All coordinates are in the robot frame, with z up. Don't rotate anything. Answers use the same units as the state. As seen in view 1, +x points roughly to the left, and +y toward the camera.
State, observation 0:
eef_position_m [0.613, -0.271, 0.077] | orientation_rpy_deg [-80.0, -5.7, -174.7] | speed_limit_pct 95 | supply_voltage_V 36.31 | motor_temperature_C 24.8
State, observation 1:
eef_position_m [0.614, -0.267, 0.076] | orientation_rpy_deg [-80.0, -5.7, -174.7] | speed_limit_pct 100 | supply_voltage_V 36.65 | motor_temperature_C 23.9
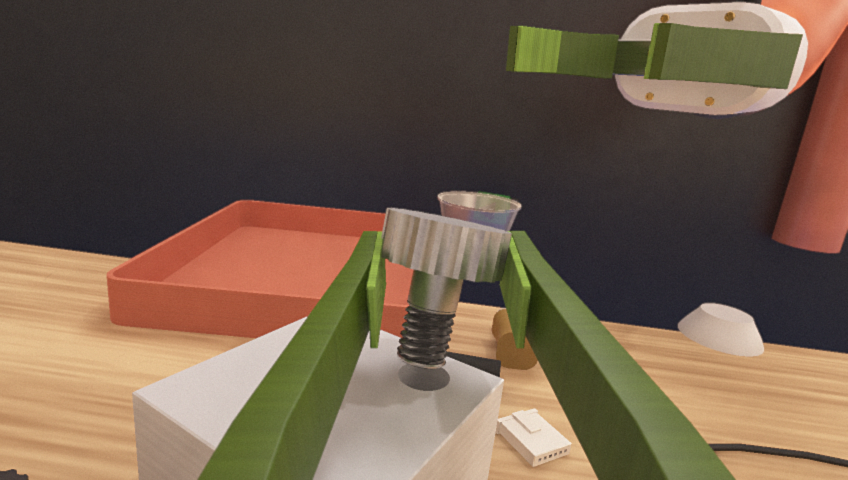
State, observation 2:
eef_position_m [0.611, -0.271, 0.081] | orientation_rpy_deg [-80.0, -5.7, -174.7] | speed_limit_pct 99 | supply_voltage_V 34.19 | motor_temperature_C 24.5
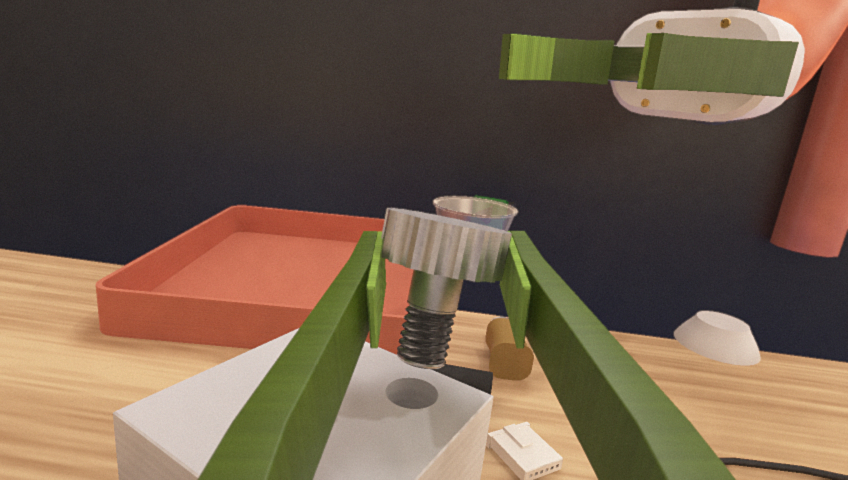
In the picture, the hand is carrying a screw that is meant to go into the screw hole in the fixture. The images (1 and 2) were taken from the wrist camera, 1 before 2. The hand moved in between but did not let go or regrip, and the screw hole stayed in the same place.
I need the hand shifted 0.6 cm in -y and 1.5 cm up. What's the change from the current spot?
[0.000, -0.006, 0.015]
